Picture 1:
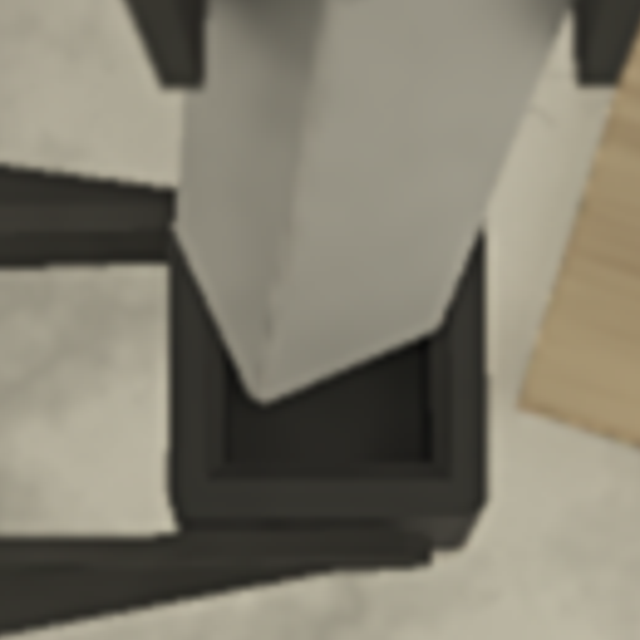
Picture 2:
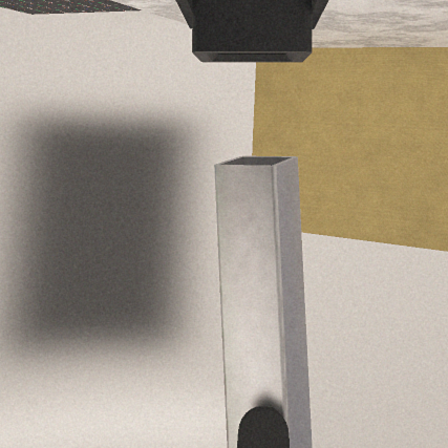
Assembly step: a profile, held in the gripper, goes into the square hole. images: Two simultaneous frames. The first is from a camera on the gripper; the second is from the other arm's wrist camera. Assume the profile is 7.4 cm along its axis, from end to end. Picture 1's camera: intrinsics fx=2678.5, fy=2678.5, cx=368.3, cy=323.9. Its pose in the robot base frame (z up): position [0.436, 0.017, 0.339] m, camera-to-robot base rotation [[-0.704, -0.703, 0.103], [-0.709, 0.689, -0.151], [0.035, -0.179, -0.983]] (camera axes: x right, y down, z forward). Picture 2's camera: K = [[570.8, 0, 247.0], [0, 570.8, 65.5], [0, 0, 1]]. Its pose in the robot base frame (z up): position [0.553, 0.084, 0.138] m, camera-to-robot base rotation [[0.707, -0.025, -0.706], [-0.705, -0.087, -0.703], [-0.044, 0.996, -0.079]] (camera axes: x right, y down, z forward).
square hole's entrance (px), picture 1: (327, 357)
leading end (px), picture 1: (308, 272)
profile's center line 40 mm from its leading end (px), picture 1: (353, 73)
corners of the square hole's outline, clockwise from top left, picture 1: (223, 255), (431, 255), (433, 459), (222, 460)
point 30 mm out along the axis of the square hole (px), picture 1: (334, 267)
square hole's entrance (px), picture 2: (252, 57)
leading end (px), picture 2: (256, 160)
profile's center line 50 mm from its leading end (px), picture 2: (267, 382)
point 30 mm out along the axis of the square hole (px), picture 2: (251, 187)
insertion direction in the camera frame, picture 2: [0.00, -1.00, 0.08]
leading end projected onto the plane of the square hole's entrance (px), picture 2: (257, 56)
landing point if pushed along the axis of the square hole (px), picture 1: (305, 343)
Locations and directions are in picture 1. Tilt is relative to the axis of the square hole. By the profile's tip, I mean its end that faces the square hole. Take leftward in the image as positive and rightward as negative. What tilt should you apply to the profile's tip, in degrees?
-3°
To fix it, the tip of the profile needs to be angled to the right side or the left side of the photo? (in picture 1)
It needs to be angled to the right side.
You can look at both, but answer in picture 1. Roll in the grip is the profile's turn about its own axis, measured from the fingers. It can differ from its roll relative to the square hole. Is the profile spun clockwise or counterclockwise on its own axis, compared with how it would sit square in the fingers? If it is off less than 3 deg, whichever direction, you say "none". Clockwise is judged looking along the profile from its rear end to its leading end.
counterclockwise
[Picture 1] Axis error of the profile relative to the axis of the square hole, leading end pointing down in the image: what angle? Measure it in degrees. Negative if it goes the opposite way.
3
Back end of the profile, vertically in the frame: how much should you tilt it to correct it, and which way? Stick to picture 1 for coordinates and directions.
3°, down
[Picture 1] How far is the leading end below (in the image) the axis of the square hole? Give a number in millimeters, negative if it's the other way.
-1
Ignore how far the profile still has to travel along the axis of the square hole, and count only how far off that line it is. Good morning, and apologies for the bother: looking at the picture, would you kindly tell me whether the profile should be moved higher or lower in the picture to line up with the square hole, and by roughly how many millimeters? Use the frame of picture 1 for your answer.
Lower, by 1 mm
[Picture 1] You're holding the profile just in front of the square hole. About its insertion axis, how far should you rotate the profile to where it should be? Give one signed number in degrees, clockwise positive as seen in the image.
+25°
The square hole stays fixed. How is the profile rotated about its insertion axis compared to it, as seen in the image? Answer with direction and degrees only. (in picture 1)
counterclockwise 25 degrees
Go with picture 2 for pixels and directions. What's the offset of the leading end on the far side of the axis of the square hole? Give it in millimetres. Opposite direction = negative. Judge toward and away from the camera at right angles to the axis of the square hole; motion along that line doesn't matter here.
-2
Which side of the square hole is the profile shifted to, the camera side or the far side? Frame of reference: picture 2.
The camera side, 2 mm.
